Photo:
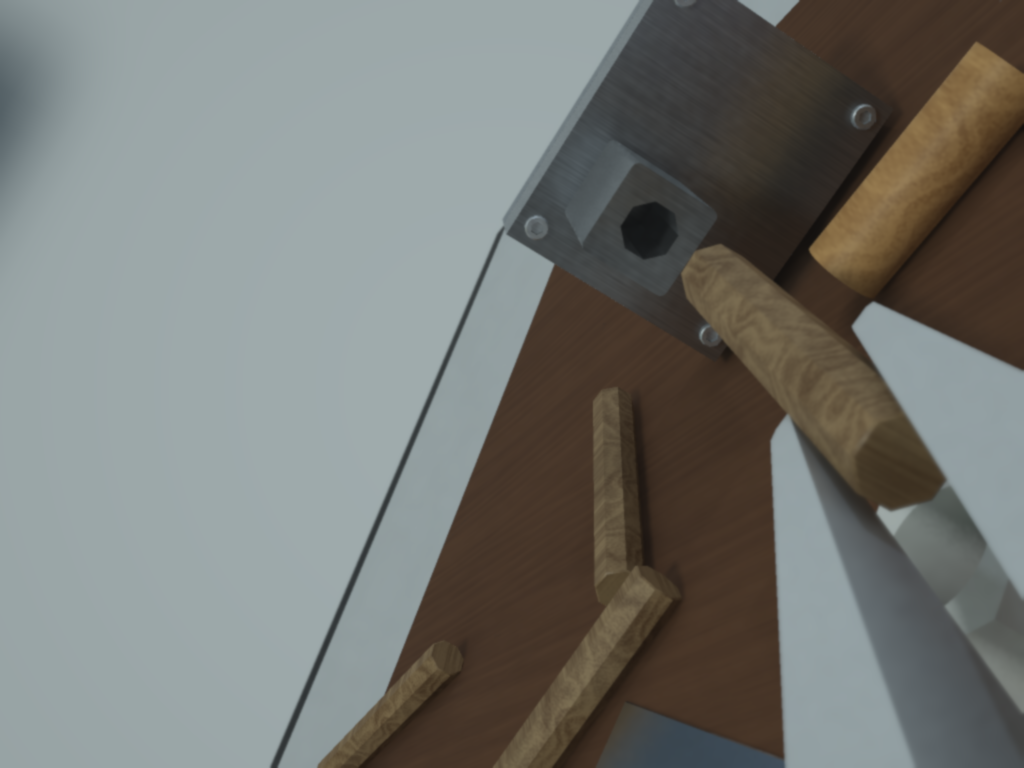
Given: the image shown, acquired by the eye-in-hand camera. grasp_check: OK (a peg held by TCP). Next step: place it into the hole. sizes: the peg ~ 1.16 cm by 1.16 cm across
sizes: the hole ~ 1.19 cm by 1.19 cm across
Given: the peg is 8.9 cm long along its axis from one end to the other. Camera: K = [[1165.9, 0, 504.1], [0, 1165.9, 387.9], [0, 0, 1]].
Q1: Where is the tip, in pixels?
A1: (714, 276)
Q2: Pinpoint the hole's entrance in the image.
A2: (649, 230)
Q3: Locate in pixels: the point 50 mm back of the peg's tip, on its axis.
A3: (797, 357)
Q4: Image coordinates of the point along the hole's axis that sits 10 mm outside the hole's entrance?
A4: (657, 240)
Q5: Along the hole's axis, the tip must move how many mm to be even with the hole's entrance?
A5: Unclear when looking along the axis: about 19 to 45 mm. A look from the side would settle it.
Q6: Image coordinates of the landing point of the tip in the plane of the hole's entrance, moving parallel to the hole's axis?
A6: (675, 235)
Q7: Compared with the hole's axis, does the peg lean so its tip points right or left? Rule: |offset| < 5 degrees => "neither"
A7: neither
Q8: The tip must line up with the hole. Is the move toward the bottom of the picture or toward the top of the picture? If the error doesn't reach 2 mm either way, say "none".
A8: none
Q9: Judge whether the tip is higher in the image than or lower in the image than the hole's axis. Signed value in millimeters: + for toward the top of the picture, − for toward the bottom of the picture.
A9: -1.0
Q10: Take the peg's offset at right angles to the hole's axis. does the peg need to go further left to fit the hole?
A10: yes
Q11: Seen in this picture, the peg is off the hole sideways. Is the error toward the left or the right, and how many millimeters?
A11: Toward the right, 5.6 mm
